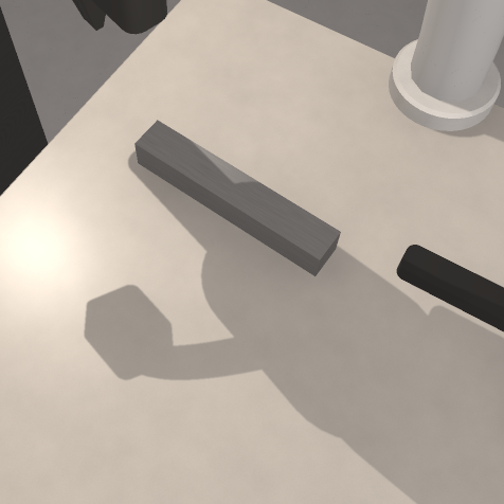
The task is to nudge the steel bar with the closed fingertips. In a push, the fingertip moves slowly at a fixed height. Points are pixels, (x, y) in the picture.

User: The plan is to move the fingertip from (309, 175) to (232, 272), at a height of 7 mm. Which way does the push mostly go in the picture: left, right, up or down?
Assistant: down

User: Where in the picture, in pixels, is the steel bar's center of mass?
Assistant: (233, 195)

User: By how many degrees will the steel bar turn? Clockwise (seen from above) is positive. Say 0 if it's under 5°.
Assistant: 44
